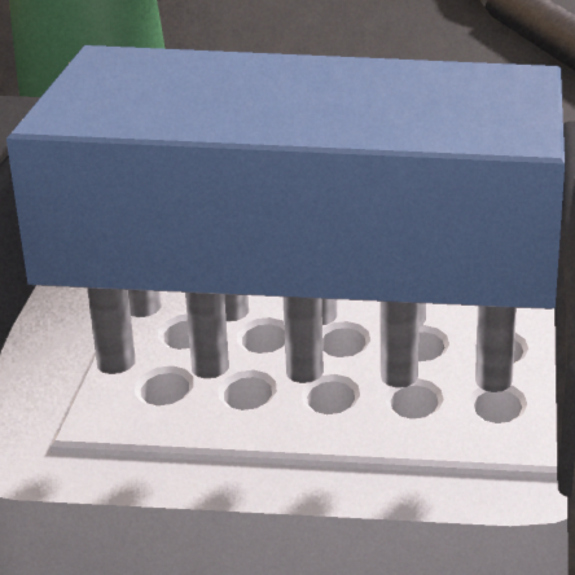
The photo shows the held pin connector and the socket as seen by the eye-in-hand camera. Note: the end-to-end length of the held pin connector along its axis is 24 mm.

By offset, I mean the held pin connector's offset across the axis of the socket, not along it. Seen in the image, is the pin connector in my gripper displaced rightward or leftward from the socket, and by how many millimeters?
Leftward, 2 mm

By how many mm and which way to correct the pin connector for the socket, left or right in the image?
2 mm right

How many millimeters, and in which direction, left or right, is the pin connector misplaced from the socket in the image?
2 mm, left

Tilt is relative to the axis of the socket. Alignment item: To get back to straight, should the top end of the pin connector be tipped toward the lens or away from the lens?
The top end should be tipped 3° toward the lens.

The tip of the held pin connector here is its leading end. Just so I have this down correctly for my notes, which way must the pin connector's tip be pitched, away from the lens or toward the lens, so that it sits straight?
Away

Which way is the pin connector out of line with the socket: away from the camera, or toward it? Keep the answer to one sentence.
It is out of line toward the camera.
